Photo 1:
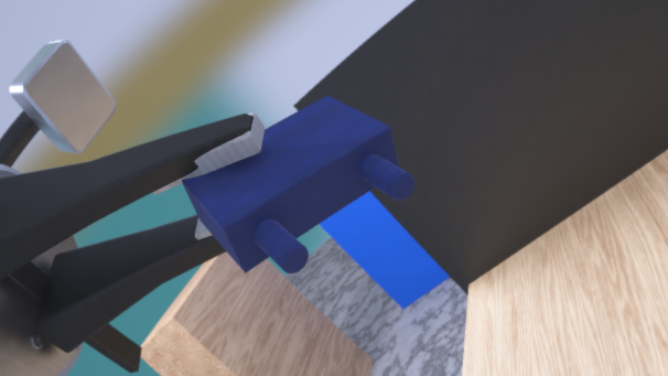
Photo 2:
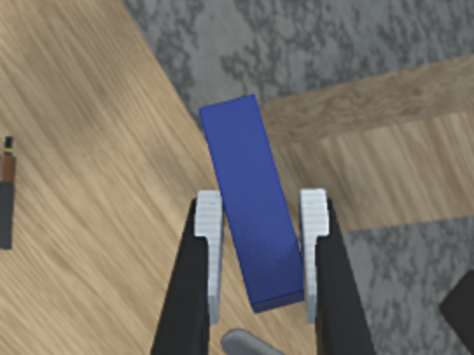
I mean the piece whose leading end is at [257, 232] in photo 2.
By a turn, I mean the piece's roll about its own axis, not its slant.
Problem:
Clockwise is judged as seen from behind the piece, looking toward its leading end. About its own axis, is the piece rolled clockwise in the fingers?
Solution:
no
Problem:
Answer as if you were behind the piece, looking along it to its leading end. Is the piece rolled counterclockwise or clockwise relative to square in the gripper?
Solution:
counterclockwise
